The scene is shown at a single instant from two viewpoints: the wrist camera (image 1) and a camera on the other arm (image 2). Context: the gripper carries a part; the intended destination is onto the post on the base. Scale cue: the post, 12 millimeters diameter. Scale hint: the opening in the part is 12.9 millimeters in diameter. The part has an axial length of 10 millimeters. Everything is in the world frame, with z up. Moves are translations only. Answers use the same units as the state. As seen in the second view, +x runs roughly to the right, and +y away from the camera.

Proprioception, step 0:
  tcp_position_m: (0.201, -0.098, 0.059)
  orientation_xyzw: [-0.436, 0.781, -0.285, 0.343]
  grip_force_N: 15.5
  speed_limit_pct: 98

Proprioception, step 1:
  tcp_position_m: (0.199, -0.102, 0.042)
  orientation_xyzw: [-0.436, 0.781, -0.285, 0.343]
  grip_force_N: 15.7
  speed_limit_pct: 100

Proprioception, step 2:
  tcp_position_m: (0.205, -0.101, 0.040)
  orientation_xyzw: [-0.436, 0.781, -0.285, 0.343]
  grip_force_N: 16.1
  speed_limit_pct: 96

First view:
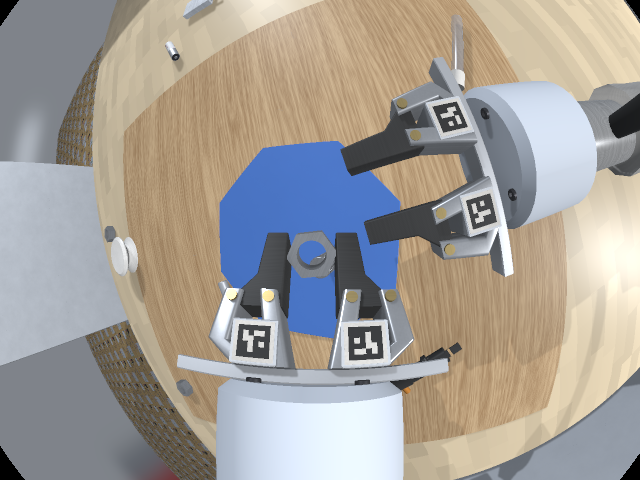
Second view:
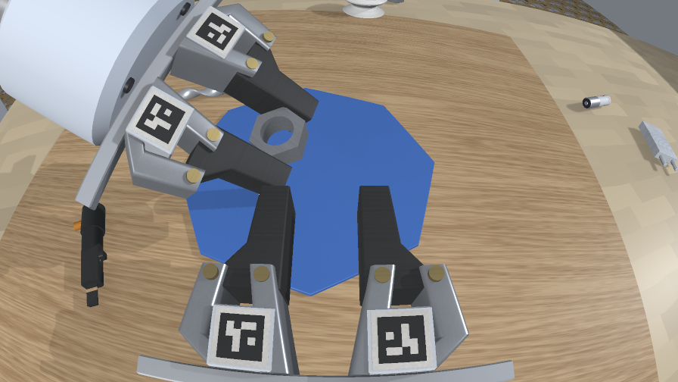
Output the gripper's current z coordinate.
0.040

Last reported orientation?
[-0.436, 0.781, -0.285, 0.343]

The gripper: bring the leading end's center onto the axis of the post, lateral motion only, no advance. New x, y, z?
(0.196, -0.097, 0.040)
